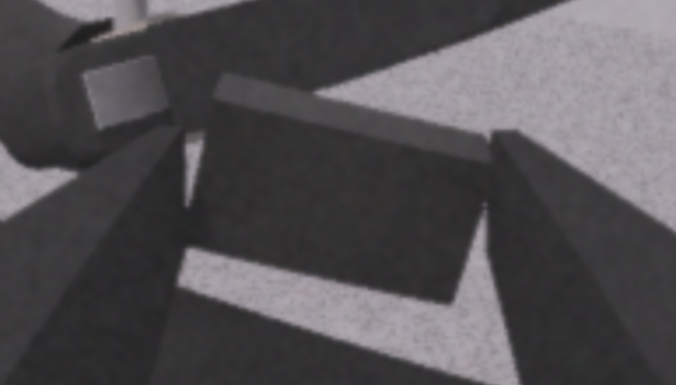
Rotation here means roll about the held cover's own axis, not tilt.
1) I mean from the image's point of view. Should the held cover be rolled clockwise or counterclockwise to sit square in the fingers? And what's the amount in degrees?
13° counterclockwise

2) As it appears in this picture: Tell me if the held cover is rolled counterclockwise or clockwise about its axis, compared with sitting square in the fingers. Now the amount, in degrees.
13° clockwise

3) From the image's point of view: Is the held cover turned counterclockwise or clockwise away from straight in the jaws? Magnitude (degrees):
13° clockwise
